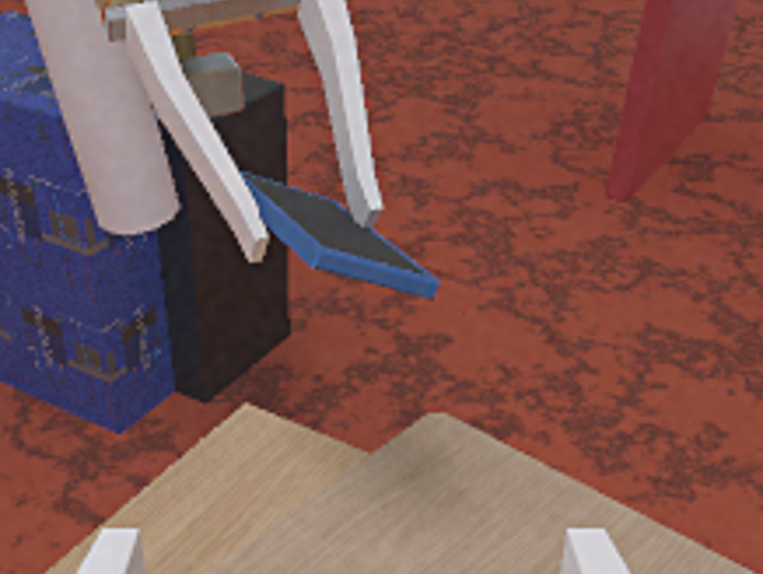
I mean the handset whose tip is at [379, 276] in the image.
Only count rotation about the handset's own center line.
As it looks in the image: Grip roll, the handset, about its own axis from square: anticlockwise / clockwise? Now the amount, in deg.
28 deg clockwise

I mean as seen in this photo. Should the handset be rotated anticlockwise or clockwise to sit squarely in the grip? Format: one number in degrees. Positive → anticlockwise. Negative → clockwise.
28

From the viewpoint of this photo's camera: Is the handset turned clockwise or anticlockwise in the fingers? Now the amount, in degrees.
28 deg clockwise

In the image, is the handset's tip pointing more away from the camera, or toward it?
Toward

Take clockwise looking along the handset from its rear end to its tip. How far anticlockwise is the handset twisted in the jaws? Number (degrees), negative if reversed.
28
